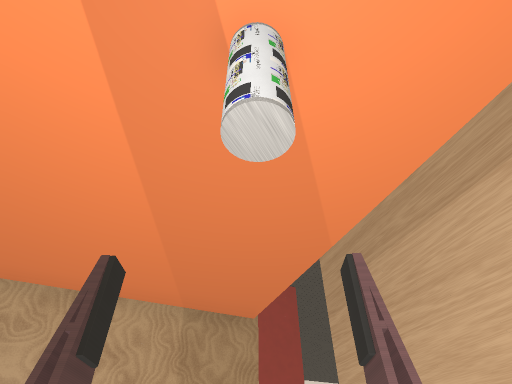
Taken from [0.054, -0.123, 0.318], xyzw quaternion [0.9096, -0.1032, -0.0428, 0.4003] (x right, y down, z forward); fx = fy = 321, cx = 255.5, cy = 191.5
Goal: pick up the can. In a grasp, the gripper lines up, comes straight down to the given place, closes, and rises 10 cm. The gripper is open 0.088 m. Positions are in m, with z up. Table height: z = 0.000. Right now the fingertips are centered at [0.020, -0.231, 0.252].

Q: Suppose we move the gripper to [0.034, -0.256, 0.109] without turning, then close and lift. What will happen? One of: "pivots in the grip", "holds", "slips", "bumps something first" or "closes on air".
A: holds
